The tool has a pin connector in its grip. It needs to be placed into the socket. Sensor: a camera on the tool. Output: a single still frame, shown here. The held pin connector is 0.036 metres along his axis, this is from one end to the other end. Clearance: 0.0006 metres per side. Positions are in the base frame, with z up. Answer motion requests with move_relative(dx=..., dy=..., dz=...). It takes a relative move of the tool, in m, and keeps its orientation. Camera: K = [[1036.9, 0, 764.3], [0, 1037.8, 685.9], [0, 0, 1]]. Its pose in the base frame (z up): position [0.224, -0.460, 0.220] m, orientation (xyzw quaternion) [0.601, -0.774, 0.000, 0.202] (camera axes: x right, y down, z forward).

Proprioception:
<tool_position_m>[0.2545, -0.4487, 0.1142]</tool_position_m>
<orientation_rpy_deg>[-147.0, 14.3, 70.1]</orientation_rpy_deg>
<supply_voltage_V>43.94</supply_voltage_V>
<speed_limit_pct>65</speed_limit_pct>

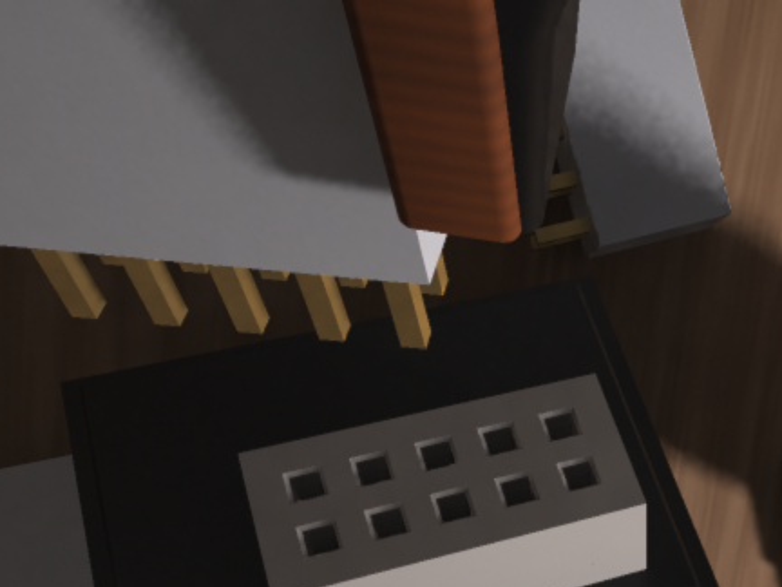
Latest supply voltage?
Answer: 43.94 V
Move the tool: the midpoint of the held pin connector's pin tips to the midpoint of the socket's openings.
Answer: move_relative(dx=-0.0221, dy=-0.0120, dz=-0.0159)
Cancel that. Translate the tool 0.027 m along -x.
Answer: move_relative(dx=-0.0270, dy=0.0000, dz=0.0000)
